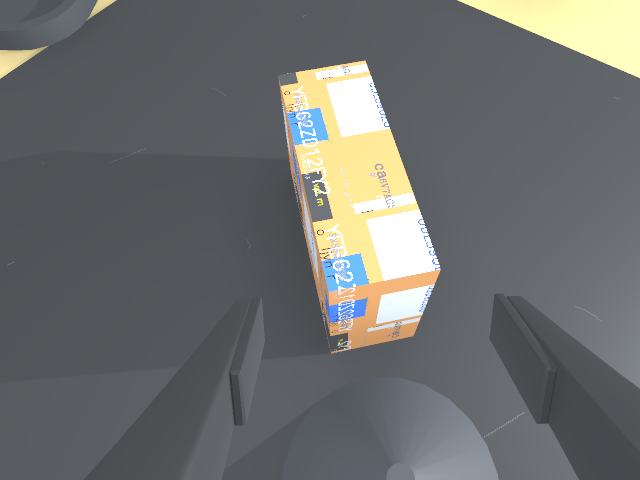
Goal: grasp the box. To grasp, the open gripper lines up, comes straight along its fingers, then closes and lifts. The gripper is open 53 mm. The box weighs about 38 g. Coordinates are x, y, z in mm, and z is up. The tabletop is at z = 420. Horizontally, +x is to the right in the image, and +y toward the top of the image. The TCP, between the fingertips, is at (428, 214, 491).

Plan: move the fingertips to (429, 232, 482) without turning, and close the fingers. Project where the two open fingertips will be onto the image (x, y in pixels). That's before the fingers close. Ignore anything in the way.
(273, 267) and (473, 264)

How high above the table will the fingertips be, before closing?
62 mm

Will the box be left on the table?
Yes

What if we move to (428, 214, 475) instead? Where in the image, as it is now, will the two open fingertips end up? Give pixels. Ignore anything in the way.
(271, 340) and (474, 338)

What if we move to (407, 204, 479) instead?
(182, 378) and (397, 376)

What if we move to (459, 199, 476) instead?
(392, 400) and (612, 398)

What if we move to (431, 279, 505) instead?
(279, 74) and (474, 69)

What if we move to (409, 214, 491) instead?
(183, 319) and (408, 317)
